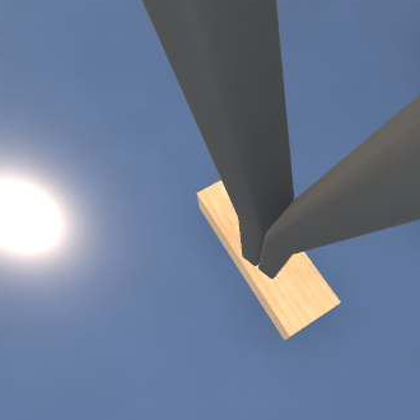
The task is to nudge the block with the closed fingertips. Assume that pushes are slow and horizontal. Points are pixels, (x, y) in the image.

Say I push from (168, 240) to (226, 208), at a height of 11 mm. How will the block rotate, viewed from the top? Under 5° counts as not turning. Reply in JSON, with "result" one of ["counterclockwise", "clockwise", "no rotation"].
{"result": "clockwise"}
